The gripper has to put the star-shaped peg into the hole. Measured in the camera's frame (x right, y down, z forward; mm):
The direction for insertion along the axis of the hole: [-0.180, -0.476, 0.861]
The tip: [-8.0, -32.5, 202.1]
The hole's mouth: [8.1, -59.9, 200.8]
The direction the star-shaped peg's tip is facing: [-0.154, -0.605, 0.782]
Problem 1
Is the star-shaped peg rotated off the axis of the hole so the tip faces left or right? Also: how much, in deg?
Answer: right, 1°

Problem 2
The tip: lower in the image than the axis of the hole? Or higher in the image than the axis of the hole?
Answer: lower

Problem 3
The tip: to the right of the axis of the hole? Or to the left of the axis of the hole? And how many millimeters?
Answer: left, 18.1 mm

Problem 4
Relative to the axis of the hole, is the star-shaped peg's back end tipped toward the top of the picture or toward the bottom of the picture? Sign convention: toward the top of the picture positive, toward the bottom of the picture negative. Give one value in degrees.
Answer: -9
